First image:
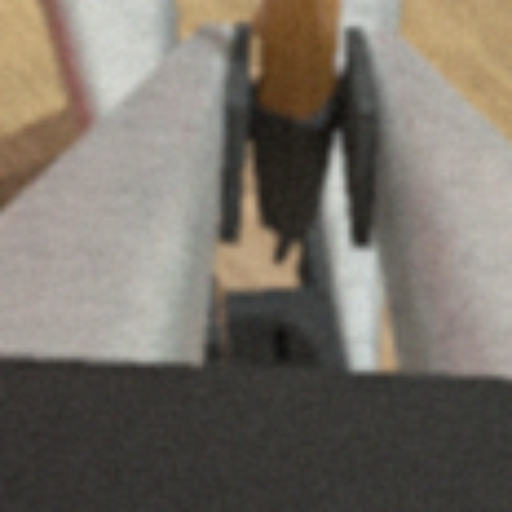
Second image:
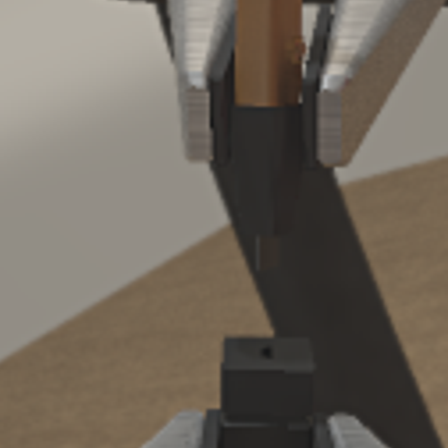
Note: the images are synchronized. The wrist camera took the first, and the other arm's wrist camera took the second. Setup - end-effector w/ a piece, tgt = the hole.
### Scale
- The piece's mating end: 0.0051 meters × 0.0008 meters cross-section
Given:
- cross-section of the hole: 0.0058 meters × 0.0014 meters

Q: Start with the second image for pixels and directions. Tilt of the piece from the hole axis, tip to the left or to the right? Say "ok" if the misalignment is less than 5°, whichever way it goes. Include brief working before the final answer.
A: Tip at (266, 268)
30 mm back along its center line: (269, 43)
If it were straight, that would be at (271, 43)
The difference has a component of 2.2 px to the left
At about 7.59 px/mm, that's 2.2 / 7.59 = 0.3 mm
Its rear end leans asin(0.3 / 30) = 1° that way, so its tip points to the right
Final answer: ok
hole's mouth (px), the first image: (281, 343)
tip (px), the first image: (286, 252)
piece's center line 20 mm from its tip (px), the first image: (295, 105)
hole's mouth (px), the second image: (267, 352)
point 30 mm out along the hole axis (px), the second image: (271, 132)
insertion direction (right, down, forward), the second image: [-0.02, 1.00, 0.07]
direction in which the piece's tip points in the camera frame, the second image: [-0.01, 1.00, 0.07]
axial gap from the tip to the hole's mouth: 11.9 mm
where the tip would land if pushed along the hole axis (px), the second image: (264, 355)
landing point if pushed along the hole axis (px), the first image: (282, 332)
